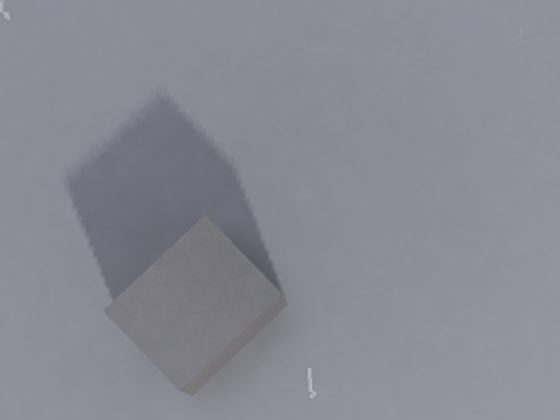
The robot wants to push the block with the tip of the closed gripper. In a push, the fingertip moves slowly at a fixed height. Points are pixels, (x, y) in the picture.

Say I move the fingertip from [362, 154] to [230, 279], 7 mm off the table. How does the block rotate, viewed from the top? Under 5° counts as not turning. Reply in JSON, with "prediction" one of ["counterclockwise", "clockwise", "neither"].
{"prediction": "neither"}
